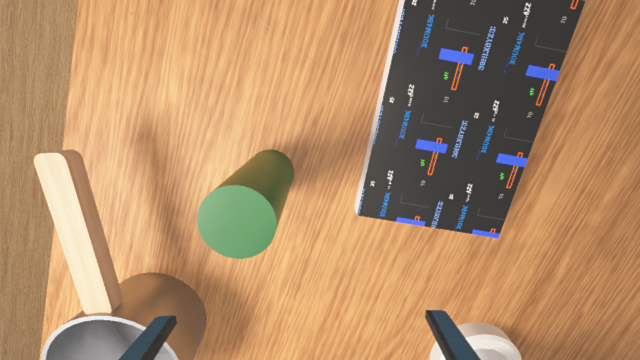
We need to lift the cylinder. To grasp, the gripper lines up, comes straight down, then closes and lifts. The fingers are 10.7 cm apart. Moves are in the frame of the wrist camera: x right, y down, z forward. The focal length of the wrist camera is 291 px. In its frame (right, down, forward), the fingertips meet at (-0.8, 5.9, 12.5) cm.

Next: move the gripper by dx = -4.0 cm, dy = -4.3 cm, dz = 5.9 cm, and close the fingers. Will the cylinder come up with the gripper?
Yes

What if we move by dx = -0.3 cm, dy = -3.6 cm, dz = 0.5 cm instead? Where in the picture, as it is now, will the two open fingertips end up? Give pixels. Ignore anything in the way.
(175, 232) and (413, 227)

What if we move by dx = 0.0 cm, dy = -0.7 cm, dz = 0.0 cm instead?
(176, 301) and (424, 296)

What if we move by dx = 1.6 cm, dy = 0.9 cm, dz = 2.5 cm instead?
(232, 312) and (438, 308)

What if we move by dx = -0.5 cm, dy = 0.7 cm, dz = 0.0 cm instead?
(164, 334) and (412, 328)

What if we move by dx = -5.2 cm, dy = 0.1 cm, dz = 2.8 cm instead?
(103, 296) and (306, 291)

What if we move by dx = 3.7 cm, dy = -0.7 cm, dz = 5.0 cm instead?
(279, 267) and (457, 263)
